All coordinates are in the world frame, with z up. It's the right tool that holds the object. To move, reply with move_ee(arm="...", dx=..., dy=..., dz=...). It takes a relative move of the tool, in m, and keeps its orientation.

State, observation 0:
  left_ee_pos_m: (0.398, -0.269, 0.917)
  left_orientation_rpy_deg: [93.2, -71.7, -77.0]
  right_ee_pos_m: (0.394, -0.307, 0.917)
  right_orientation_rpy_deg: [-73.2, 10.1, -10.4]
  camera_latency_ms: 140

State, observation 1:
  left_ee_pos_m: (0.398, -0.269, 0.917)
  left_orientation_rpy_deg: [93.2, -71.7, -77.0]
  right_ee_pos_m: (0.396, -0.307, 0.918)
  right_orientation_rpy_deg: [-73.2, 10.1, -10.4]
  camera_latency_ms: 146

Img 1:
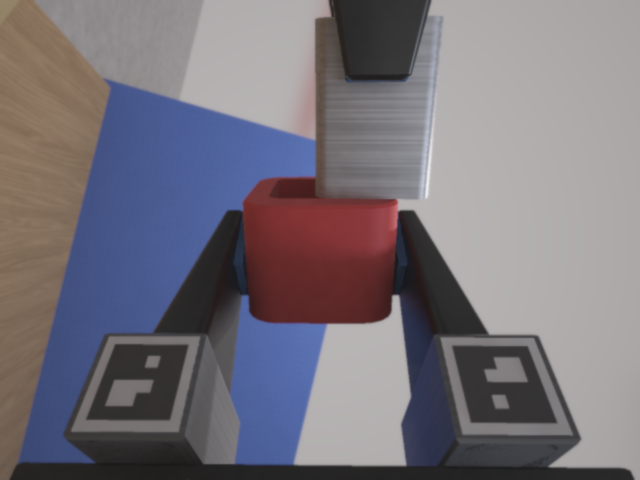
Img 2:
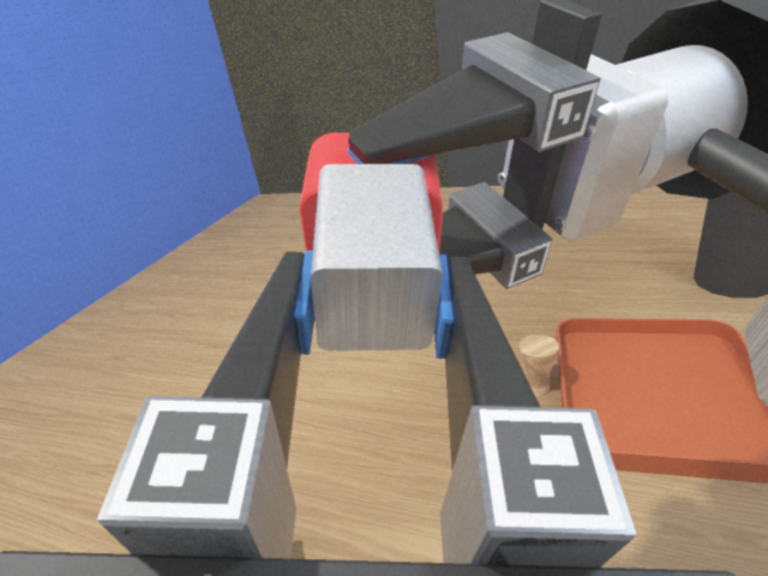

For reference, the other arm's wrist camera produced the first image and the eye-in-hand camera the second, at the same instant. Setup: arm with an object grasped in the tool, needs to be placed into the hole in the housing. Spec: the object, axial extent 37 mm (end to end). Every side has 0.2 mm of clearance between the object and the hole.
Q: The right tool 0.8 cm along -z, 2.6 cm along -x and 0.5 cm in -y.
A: move_ee(arm="right", dx=-0.026, dy=-0.005, dz=-0.008)
